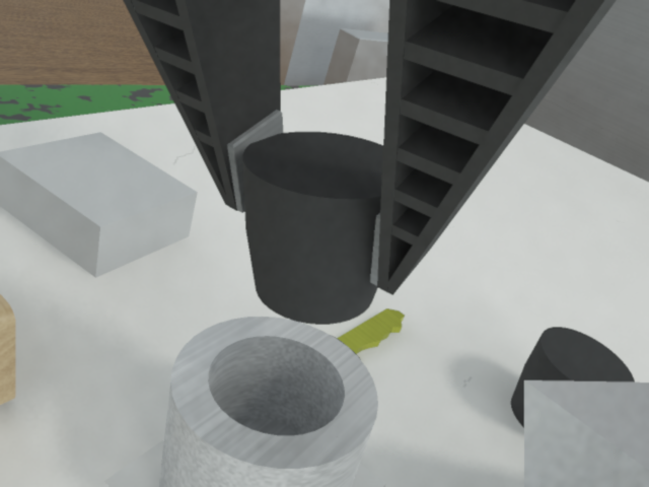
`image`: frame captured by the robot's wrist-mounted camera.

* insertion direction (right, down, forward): [-0.21, 0.85, 0.47]
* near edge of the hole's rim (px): (264, 433)
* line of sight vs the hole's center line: 47°

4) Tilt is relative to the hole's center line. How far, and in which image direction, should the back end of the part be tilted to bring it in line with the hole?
6° to the right

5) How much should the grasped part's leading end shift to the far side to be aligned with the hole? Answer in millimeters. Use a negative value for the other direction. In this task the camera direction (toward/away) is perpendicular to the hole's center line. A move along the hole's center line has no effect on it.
-4.5

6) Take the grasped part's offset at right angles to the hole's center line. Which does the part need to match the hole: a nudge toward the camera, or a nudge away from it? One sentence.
It needs a nudge toward the camera.

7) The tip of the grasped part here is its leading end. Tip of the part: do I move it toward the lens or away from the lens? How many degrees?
Toward the lens, 2°

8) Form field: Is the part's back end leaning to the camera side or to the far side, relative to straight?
The back end leans 2° to the camera side.
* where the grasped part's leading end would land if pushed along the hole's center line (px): (294, 368)
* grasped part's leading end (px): (314, 286)
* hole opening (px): (277, 380)
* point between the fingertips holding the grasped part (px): (324, 225)
